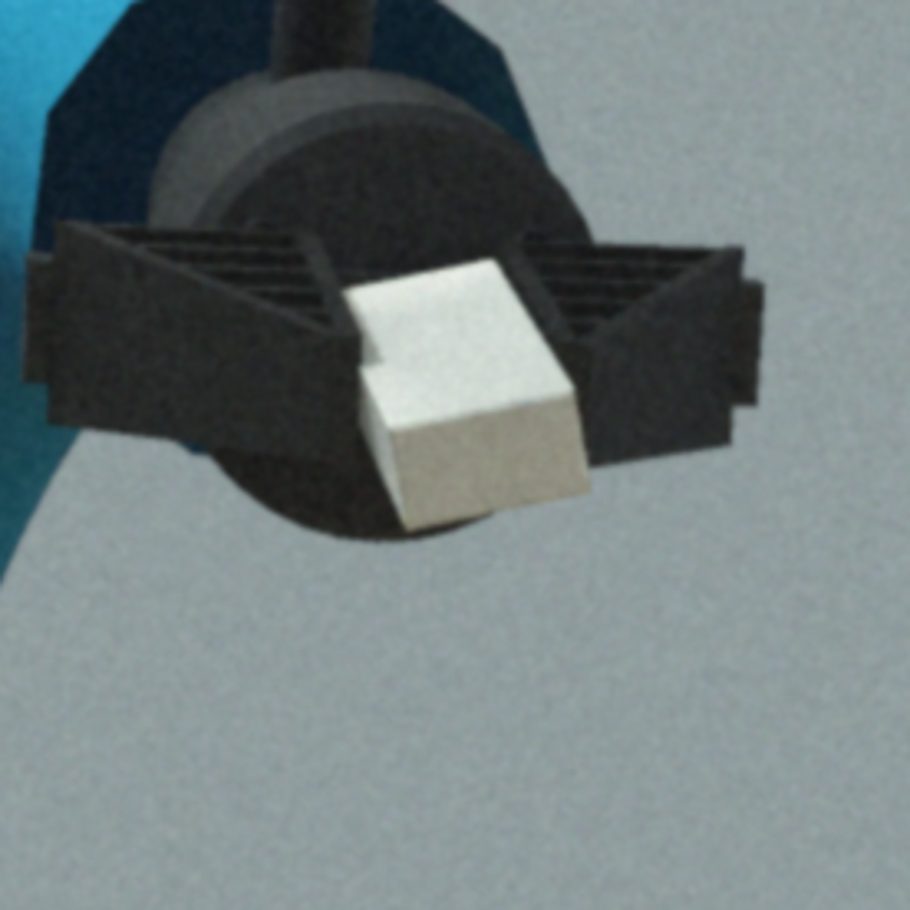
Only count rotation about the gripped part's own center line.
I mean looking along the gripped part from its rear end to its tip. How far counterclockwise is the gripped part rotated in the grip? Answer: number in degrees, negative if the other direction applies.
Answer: -14
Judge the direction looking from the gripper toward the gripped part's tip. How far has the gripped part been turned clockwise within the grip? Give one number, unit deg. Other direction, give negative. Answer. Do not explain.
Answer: 14
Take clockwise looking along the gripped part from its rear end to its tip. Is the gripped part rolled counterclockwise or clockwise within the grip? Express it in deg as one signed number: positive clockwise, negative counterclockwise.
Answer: 14
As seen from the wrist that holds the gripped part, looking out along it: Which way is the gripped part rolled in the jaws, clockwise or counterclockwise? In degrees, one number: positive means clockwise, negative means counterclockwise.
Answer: 14
